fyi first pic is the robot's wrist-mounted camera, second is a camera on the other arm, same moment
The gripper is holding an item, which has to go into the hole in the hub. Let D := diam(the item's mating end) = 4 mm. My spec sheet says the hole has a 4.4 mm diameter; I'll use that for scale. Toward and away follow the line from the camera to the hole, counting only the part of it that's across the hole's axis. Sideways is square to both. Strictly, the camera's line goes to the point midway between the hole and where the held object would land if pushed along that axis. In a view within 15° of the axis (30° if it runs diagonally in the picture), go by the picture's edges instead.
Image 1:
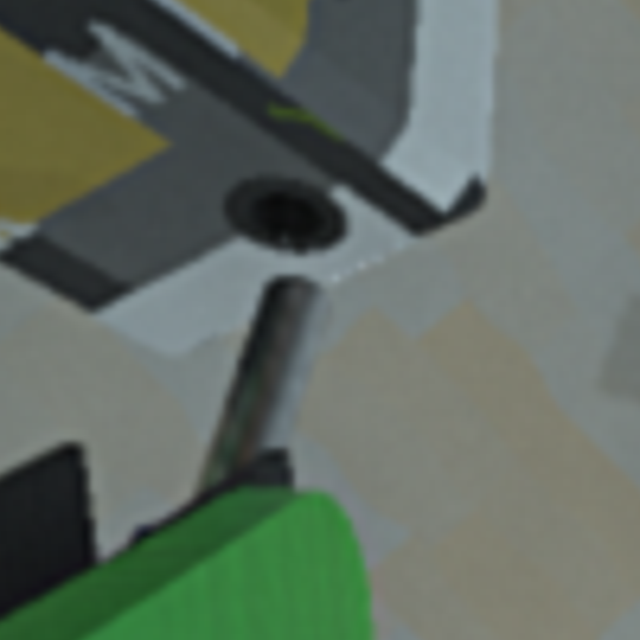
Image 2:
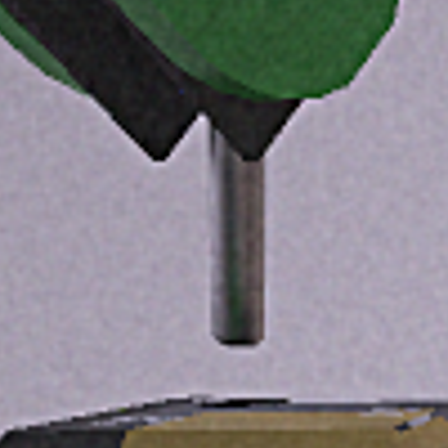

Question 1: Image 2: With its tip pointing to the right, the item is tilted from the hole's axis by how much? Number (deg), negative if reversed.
-6
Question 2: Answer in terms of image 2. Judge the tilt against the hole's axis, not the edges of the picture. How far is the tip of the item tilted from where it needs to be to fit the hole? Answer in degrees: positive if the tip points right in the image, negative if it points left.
-6°
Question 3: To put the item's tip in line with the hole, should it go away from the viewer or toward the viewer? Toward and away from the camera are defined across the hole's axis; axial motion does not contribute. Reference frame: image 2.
toward
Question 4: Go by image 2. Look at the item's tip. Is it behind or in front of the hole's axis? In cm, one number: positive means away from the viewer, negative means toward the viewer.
0.13
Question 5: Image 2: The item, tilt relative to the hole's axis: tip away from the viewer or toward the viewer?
away
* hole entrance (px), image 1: (286, 216)
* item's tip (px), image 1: (301, 289)
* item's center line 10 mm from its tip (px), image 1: (252, 435)
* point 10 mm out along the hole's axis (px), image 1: (271, 360)
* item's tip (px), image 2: (238, 344)
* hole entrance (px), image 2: (242, 403)
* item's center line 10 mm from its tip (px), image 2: (237, 211)
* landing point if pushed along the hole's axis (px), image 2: (245, 401)
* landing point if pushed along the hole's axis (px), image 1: (308, 226)
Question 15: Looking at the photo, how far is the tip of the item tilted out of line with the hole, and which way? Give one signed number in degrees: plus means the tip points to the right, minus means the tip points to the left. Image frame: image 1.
10°
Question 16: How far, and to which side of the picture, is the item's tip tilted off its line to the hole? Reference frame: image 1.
10° to the right
